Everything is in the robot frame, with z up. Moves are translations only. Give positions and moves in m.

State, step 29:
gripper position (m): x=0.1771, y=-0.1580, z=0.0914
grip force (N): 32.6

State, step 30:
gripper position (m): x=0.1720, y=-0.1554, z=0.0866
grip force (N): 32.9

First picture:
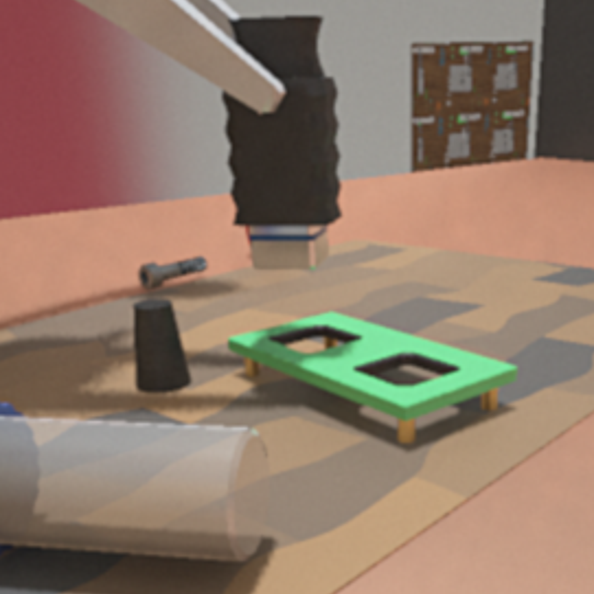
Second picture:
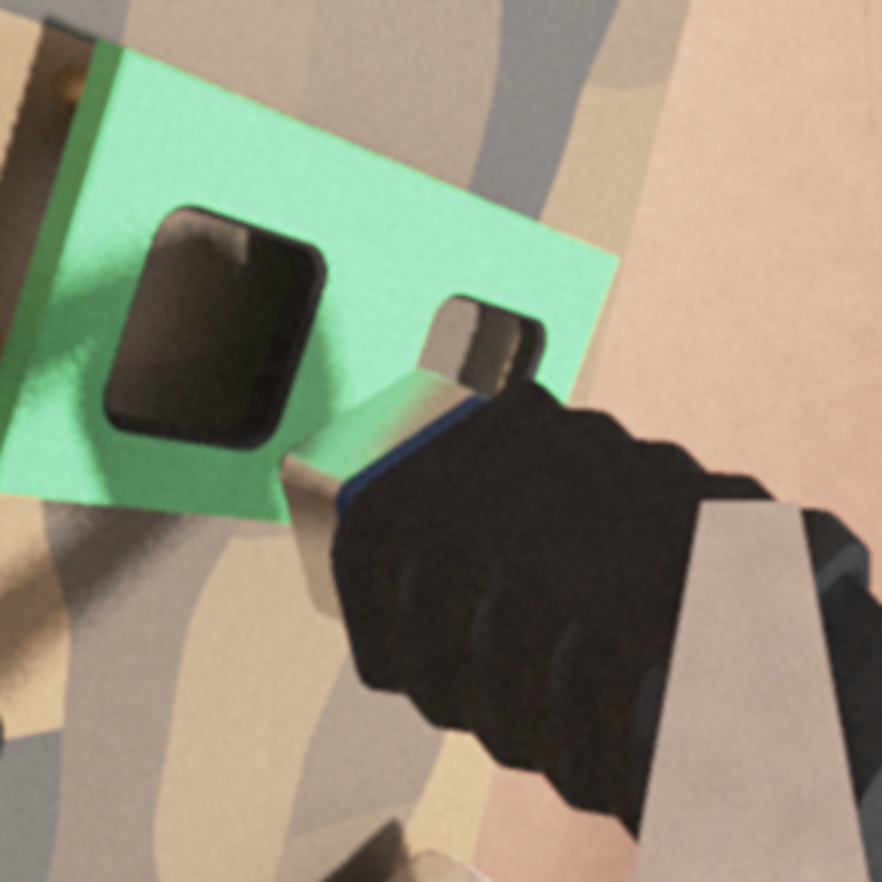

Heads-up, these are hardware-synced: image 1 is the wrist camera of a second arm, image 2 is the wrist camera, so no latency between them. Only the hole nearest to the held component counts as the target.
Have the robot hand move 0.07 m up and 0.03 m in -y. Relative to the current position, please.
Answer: x=0.0000, y=-0.0300, z=0.0700
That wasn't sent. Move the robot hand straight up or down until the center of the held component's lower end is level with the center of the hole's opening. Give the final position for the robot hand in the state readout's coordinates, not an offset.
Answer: x=0.1720, y=-0.1554, z=0.0603
